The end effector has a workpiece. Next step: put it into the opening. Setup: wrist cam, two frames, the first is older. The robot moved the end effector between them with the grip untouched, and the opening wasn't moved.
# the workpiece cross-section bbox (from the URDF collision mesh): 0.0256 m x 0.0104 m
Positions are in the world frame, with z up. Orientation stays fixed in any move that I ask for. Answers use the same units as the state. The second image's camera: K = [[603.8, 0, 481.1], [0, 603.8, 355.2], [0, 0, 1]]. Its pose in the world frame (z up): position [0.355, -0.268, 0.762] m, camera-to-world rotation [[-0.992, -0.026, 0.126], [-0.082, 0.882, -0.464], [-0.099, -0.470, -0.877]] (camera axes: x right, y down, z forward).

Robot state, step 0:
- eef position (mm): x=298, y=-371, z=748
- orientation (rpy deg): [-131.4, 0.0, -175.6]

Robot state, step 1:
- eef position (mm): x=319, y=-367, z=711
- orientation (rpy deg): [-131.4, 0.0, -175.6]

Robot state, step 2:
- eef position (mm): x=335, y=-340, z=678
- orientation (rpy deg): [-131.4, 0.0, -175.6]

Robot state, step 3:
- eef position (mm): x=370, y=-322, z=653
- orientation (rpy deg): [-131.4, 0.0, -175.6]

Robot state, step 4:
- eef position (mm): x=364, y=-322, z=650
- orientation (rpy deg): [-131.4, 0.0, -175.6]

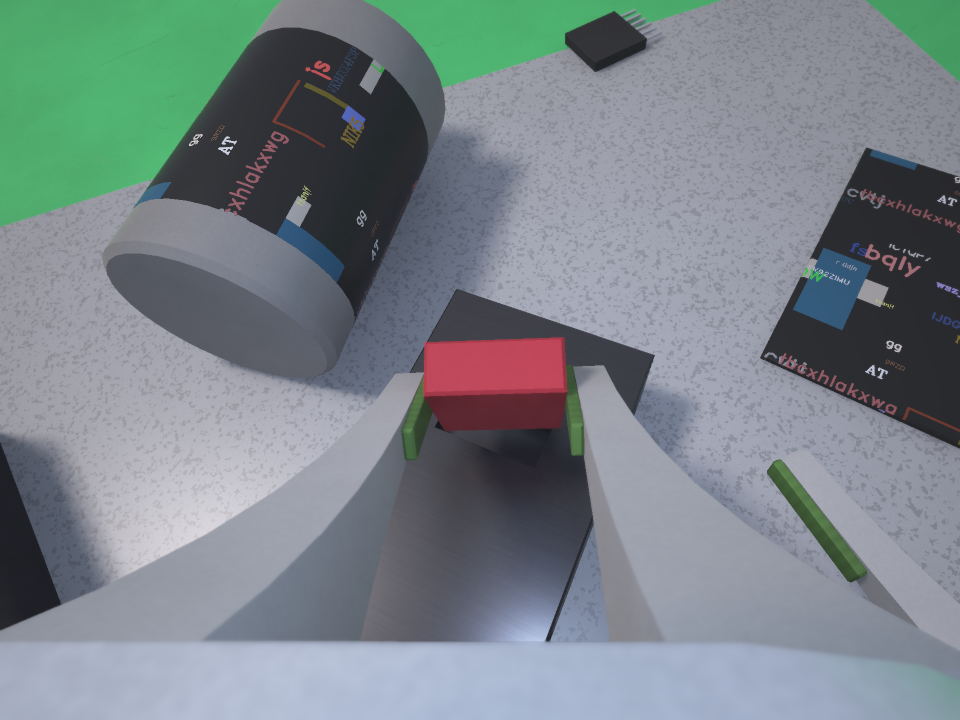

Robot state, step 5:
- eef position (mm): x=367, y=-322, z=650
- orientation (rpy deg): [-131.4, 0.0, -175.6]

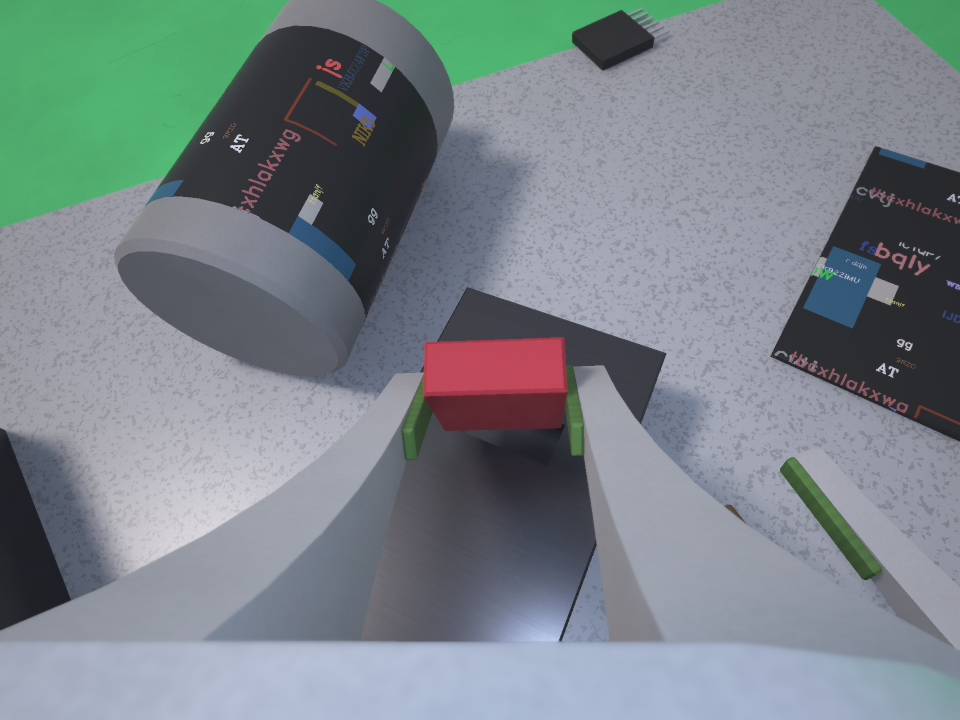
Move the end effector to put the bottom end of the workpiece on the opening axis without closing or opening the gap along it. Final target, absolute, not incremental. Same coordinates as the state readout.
x=367, y=-322, z=650
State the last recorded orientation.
[-131.4, 0.0, -175.6]
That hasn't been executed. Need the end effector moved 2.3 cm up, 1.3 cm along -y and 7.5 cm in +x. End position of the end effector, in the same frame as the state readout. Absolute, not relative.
x=442, y=-335, z=673
